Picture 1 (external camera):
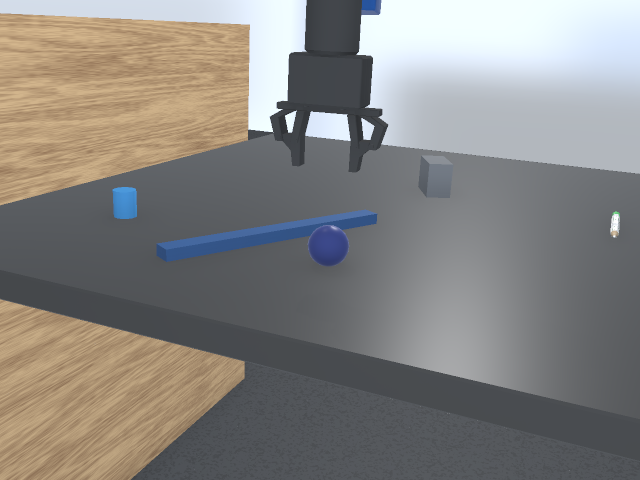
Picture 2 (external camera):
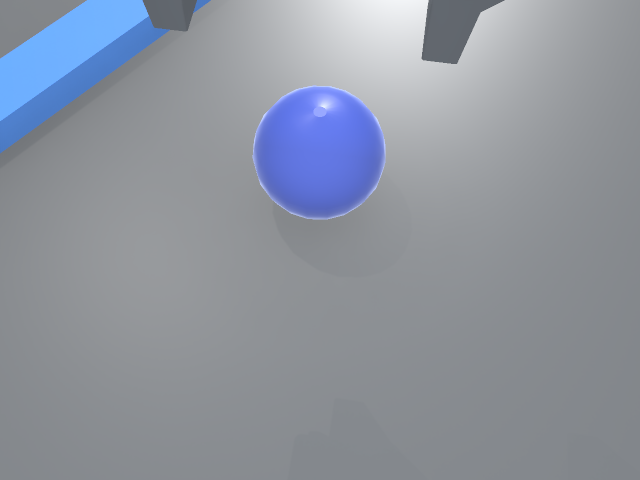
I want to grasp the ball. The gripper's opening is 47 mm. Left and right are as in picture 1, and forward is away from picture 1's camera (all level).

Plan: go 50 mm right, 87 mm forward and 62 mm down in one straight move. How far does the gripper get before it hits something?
All the way
